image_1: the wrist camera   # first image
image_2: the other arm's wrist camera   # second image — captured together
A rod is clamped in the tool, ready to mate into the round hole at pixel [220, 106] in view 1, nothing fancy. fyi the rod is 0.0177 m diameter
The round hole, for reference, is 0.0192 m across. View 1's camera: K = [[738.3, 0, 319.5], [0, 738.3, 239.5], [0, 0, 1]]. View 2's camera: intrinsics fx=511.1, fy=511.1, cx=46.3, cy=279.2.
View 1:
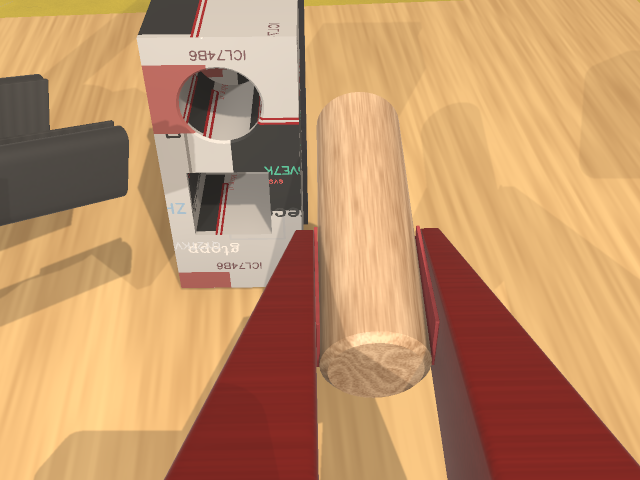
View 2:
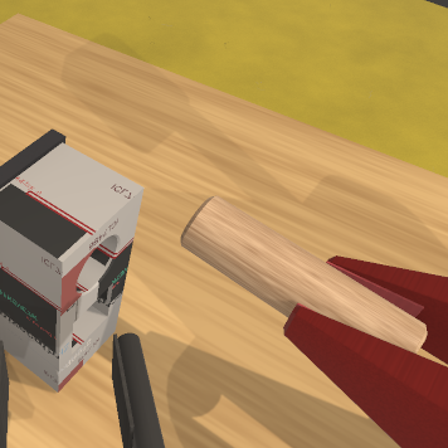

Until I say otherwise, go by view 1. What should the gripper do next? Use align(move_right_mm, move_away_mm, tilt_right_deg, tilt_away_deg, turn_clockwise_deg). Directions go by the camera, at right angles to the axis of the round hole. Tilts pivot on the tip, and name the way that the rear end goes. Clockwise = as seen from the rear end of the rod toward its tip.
align(-30.8, 5.0, 0, -5, 0)
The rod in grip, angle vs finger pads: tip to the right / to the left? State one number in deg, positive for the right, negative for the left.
0
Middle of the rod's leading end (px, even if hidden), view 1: (357, 122)
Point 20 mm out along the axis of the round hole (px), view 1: (212, 156)
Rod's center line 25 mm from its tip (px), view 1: (363, 202)
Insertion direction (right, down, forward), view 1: [-0.01, -0.66, 0.75]
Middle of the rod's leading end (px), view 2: (196, 219)
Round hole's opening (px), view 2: (98, 265)
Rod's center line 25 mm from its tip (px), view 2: (270, 267)
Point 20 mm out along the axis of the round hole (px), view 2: (157, 304)
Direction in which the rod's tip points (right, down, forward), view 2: [-0.75, -0.58, 0.32]
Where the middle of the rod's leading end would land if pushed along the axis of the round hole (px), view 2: (161, 199)
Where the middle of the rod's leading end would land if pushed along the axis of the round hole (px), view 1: (354, 94)
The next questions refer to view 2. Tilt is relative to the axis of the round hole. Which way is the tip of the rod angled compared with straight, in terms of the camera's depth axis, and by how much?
Toward the camera, 4°
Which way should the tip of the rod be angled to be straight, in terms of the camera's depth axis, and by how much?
Away from the camera, 4°
